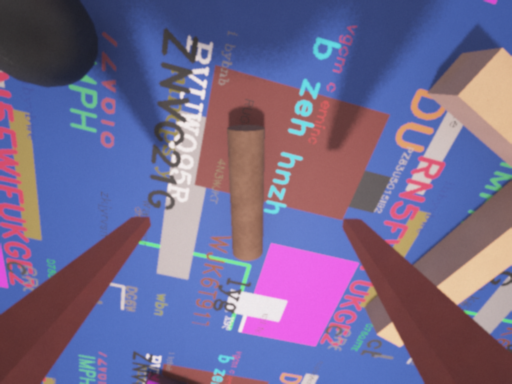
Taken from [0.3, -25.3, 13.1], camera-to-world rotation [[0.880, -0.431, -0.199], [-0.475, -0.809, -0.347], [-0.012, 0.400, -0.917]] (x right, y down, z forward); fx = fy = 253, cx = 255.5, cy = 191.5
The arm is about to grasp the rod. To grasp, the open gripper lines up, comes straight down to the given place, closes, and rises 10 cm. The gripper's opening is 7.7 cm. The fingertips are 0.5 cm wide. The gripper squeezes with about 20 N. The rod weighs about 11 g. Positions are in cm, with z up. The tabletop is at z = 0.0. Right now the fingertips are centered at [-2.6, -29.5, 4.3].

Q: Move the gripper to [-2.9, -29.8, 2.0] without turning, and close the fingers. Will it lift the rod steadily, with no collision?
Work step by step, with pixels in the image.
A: Open fingertips: [166, 203] and [323, 205]
Their height above the table: 2.0 cm
Way in: clear.
Between the pads: nothing. They close 0.2 cm short of it.
Answer: No

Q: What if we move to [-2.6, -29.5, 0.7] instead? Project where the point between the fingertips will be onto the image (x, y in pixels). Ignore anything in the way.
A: [249, 187]

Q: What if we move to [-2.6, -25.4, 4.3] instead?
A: [187, 129]

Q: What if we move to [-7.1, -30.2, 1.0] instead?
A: [184, 234]
